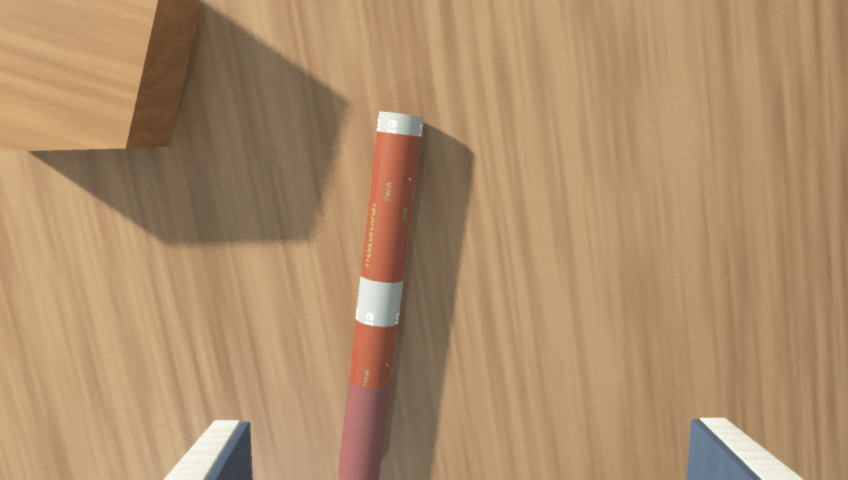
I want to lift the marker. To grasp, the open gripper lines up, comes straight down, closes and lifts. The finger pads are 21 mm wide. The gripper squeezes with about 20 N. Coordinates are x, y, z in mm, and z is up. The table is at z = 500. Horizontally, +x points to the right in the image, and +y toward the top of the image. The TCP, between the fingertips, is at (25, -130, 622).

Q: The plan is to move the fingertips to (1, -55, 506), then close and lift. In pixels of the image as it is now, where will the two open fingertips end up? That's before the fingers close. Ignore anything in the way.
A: (259, 109) and (496, 110)

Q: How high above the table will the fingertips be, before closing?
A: 6 mm

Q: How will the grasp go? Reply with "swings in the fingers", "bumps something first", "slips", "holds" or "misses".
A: holds

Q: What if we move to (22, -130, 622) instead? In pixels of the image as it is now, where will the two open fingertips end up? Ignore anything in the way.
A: (238, 472) and (672, 469)

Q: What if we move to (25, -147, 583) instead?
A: (293, 458) and (618, 456)

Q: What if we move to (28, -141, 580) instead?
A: (308, 427) and (629, 426)

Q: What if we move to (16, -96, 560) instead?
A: (272, 246) and (571, 246)

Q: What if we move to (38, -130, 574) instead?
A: (349, 378) and (660, 377)

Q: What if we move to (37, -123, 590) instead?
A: (337, 377) and (682, 376)
